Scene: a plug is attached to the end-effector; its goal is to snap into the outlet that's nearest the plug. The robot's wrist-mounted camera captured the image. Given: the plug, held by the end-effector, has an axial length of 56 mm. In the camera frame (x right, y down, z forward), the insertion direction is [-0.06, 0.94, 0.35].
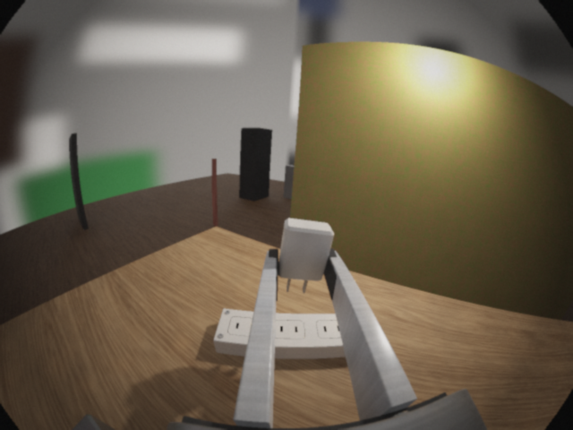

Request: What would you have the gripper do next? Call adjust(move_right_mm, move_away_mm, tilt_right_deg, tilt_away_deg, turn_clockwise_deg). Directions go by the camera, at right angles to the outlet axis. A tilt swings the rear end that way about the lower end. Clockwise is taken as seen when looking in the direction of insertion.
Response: adjust(-1.1, -5.1, -4, 0, 0)
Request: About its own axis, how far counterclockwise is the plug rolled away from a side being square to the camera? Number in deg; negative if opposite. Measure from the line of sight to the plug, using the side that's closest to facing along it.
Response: 11
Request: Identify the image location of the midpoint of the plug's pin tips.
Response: (295, 290)
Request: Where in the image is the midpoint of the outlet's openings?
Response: (288, 329)
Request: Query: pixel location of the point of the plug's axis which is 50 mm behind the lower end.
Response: (307, 232)
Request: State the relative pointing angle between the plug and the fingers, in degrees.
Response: 90°
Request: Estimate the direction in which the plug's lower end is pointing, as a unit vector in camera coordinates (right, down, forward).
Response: [-0.14, 0.93, 0.35]
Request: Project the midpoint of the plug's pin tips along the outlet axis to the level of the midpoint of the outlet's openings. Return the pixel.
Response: (290, 325)
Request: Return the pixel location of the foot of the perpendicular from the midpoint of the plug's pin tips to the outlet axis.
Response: (293, 294)
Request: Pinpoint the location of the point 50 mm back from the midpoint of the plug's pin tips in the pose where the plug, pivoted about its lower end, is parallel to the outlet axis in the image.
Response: (302, 231)
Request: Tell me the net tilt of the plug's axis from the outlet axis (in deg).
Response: 4°
